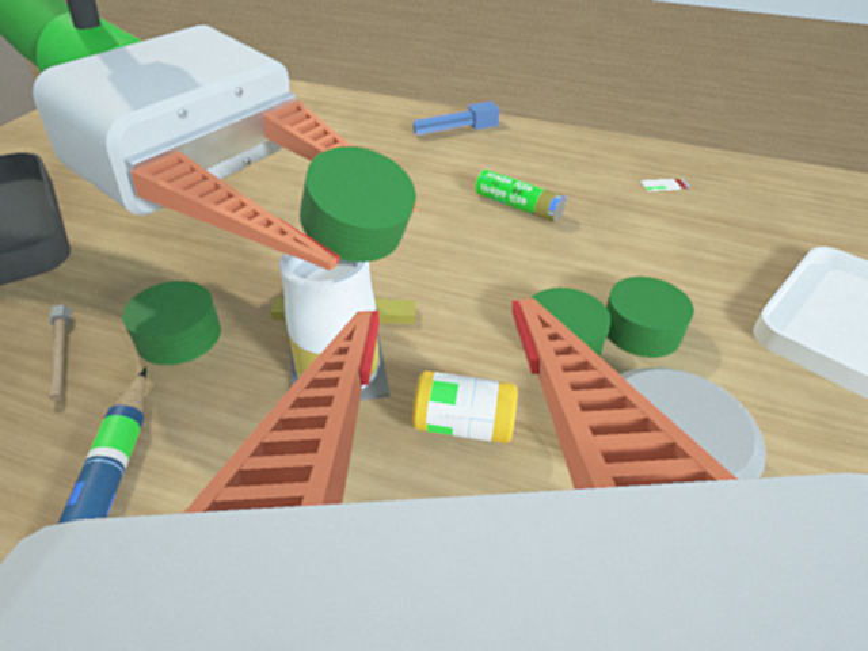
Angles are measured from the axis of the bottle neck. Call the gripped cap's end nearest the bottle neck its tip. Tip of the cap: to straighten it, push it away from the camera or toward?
Toward
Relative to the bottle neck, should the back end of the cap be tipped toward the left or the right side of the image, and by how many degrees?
Toward the left side, 14 degrees
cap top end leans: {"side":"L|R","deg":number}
{"side":"R","deg":14}
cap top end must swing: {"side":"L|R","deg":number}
{"side":"L","deg":14}
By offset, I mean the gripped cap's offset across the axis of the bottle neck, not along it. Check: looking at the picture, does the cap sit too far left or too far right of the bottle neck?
Too far right
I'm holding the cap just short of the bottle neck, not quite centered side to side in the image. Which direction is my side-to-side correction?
Leftward.
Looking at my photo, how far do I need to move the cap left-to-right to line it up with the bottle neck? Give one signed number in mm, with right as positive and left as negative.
-15.1 mm
